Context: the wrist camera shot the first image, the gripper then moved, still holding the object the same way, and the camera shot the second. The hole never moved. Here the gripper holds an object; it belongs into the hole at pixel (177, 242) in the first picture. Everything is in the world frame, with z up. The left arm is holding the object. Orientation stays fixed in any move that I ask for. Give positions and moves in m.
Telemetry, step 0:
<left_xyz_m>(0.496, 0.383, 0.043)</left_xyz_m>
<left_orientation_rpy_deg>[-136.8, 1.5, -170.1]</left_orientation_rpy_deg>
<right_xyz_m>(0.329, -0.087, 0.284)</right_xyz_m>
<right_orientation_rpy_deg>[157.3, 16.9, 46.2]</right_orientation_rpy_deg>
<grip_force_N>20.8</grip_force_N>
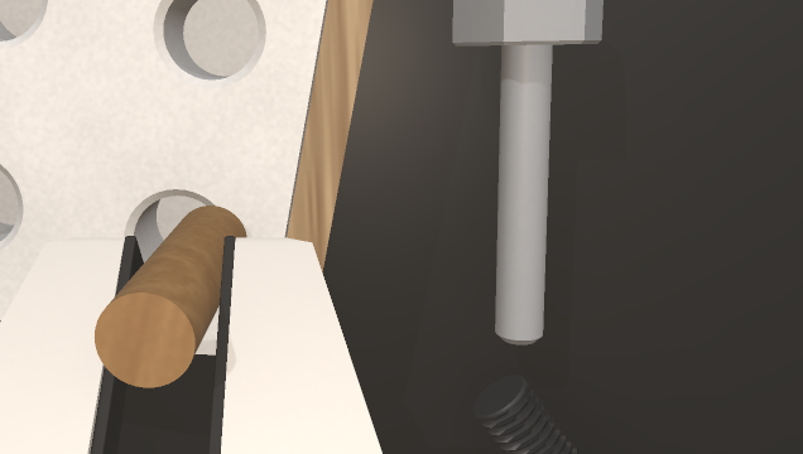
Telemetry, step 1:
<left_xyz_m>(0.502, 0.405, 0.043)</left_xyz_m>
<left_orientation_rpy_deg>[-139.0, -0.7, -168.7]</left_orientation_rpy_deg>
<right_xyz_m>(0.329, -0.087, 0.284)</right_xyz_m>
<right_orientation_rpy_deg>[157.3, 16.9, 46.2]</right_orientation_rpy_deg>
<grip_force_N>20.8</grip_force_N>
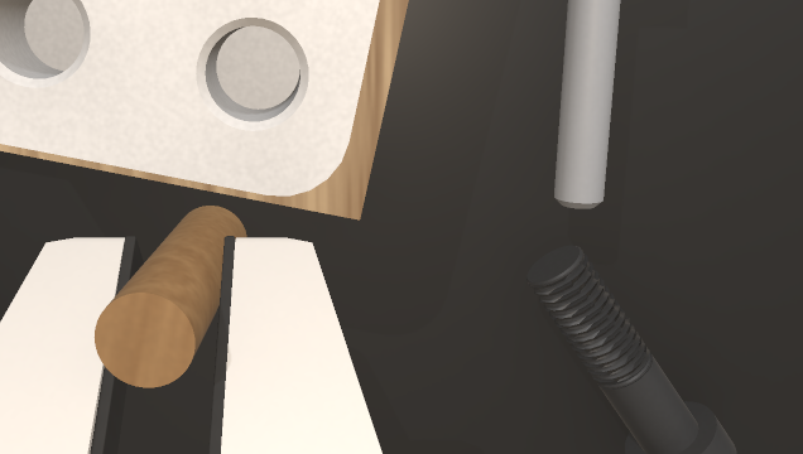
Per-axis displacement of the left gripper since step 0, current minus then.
(0.006, 0.022, 0.000)
